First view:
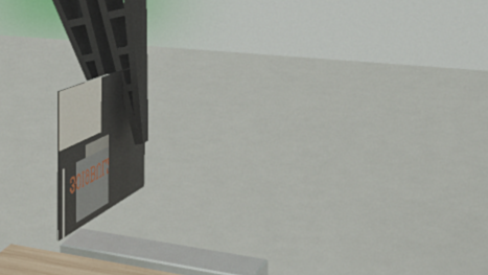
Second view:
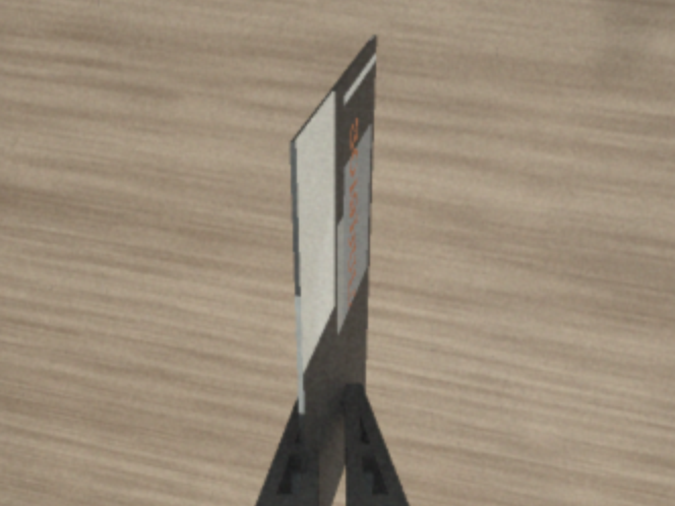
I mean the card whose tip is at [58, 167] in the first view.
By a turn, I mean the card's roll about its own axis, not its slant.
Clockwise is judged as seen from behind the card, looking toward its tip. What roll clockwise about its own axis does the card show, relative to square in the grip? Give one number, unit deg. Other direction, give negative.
-14
